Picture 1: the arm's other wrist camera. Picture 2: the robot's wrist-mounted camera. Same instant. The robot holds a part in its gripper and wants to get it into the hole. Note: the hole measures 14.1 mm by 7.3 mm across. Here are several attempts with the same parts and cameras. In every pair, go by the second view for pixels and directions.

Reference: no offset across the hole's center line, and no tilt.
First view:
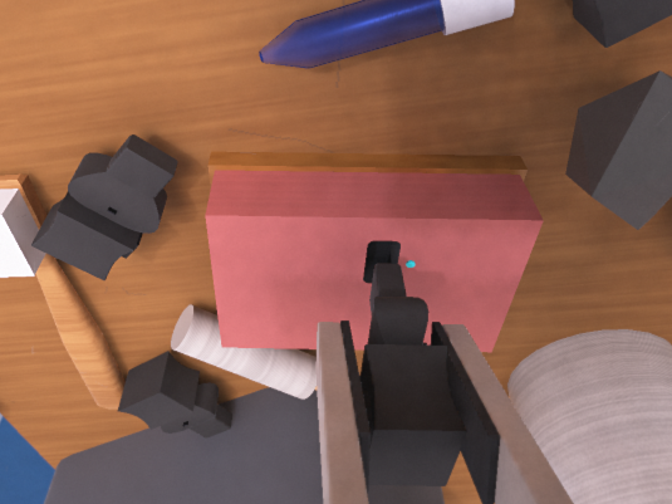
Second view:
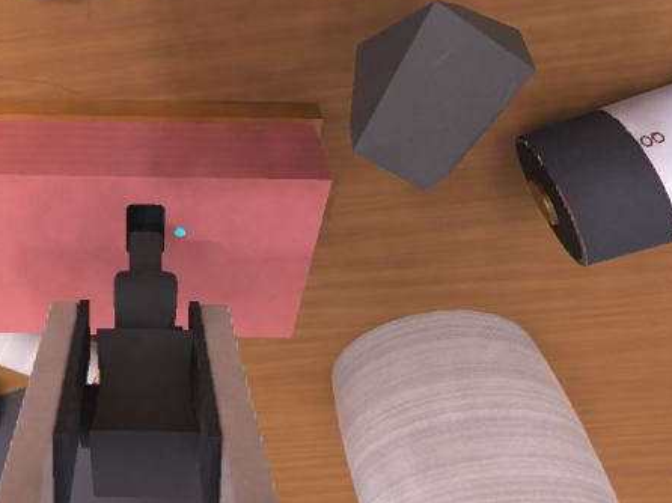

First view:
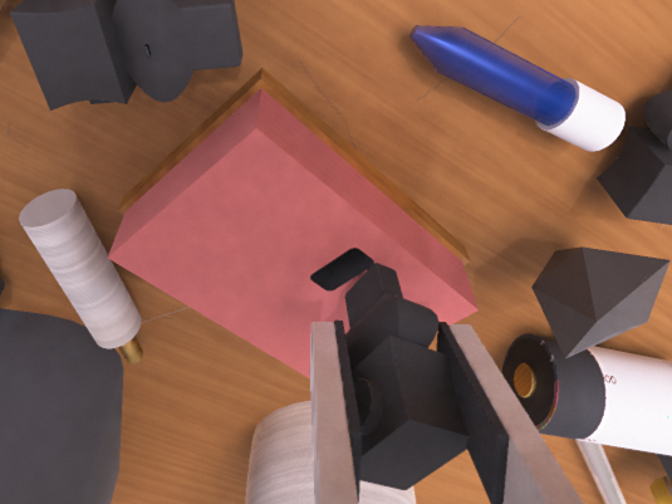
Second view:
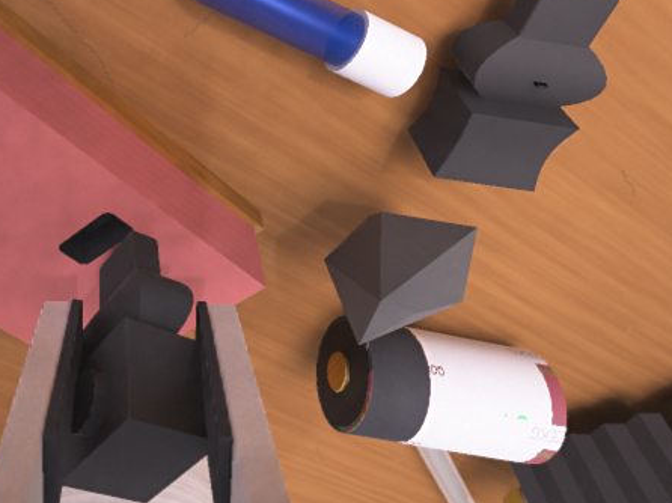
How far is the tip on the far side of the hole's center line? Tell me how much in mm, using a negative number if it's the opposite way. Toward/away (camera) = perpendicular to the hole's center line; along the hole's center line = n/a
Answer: 0.7

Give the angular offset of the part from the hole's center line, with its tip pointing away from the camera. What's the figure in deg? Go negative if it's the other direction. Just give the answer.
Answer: 0

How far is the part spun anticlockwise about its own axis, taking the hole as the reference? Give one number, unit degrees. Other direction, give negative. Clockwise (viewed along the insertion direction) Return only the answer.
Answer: 14

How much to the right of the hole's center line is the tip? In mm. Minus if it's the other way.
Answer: 6.0
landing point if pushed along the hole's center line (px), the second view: [127, 243]

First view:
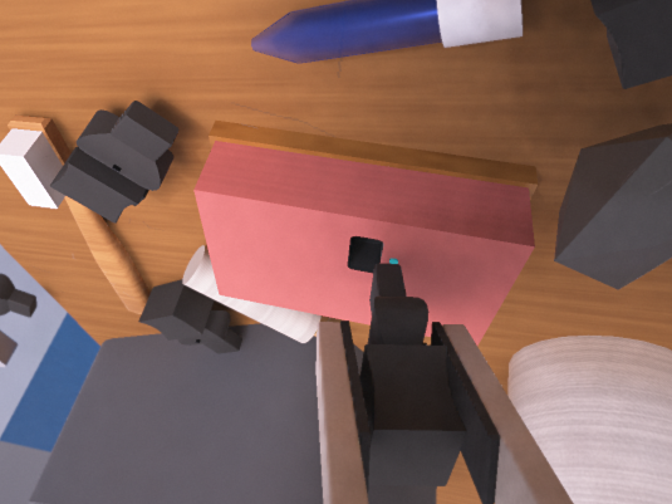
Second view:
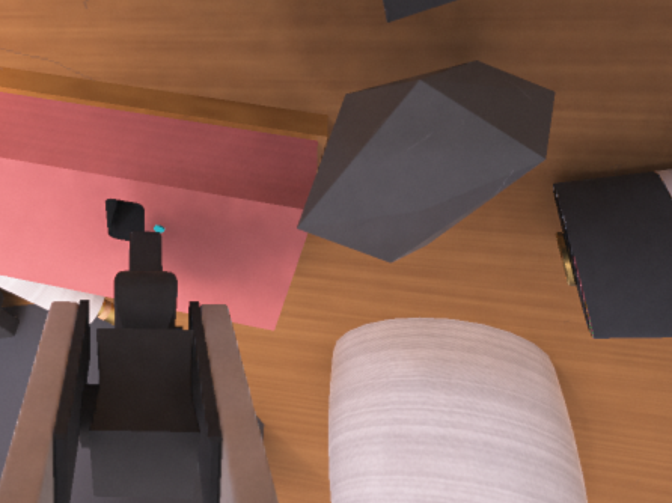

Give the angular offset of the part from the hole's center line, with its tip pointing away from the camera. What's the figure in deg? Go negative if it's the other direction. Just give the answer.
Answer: 12

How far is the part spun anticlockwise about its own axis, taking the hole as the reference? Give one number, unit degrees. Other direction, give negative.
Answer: 0

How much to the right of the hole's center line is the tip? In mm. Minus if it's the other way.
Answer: 4.9
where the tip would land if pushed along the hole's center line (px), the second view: [151, 226]

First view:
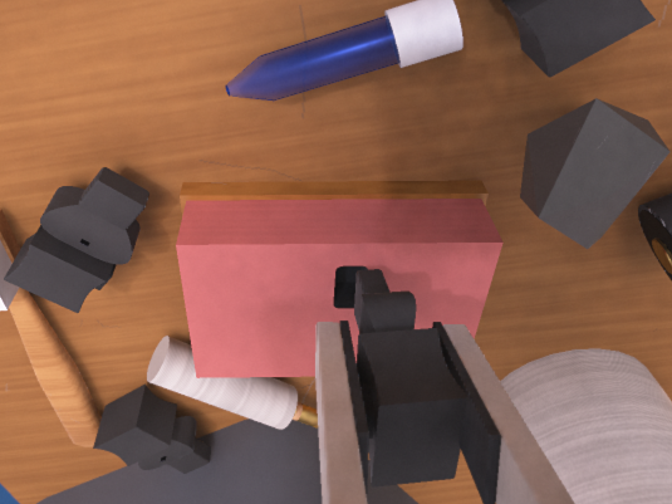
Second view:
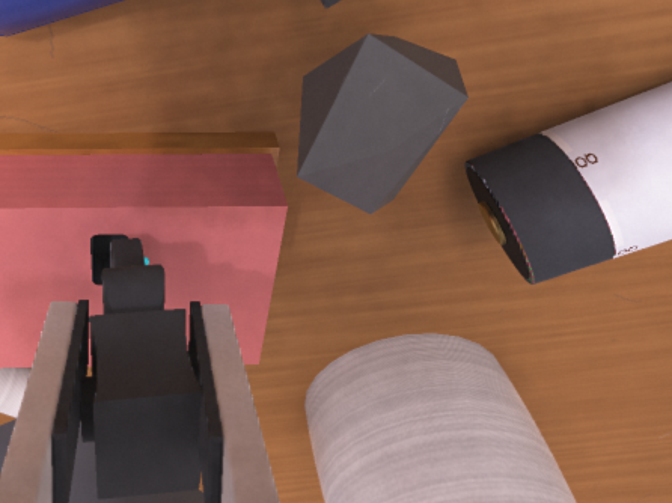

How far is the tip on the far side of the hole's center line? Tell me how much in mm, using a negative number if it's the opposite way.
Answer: -3.8

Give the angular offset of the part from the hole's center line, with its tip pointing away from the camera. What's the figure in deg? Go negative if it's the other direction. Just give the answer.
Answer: 8

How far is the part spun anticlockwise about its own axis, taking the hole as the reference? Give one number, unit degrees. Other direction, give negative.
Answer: 0

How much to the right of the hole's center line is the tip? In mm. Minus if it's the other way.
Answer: 2.9
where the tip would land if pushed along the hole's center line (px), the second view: [125, 246]

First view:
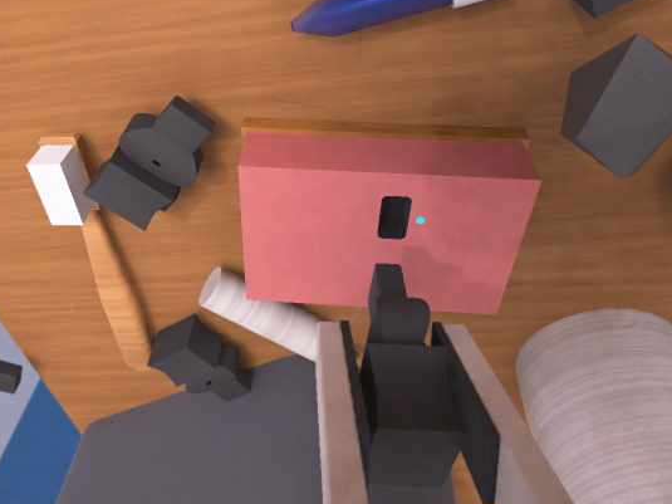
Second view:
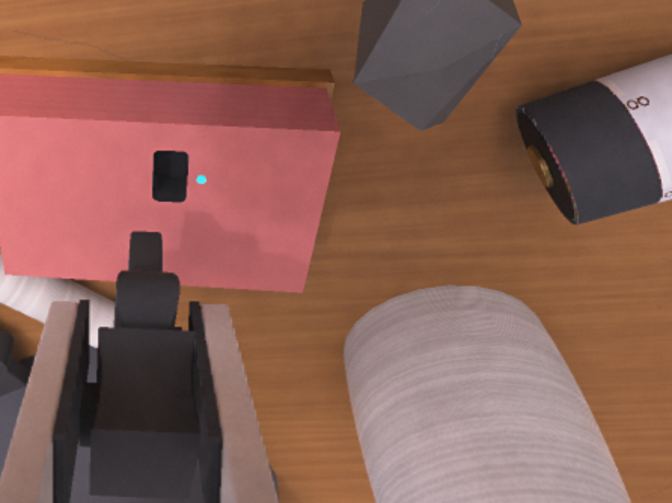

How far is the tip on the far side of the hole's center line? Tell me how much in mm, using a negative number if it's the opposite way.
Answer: 0.0

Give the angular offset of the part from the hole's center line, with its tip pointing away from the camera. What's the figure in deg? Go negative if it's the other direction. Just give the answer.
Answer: -2

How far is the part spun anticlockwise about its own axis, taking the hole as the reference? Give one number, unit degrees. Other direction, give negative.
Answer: -3

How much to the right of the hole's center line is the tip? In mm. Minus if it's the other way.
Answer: -4.1
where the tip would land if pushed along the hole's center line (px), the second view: [150, 175]

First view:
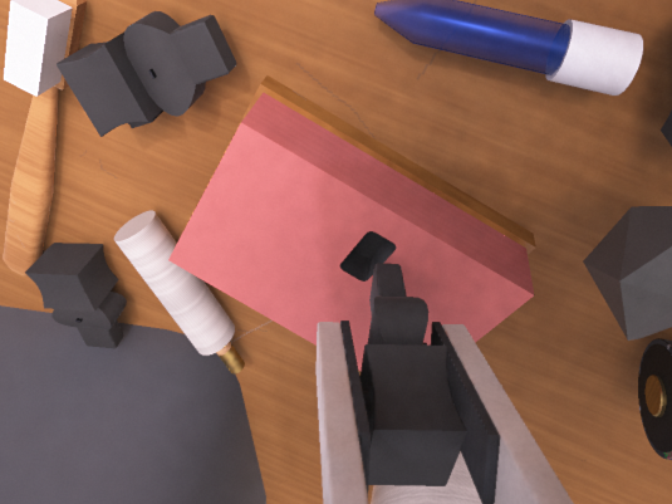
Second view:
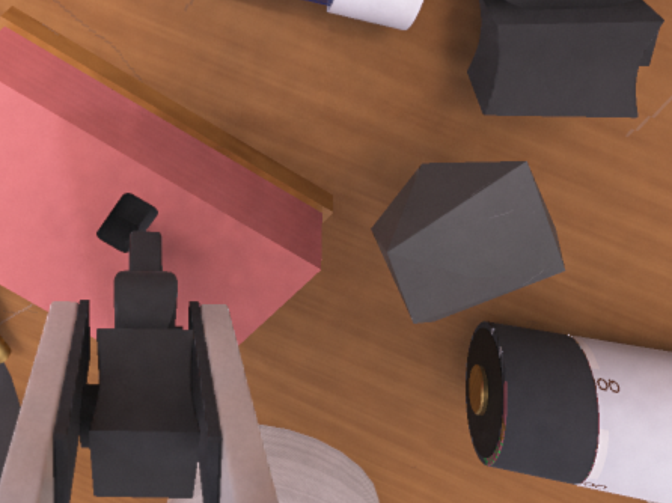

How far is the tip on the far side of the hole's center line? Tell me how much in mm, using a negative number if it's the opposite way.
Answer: 1.9

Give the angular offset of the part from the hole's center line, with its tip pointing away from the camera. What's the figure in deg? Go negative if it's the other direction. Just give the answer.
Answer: -2

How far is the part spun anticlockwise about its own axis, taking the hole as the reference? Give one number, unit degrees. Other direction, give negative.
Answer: 26

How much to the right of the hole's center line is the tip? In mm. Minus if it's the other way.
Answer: 5.1
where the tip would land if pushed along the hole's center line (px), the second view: [149, 240]
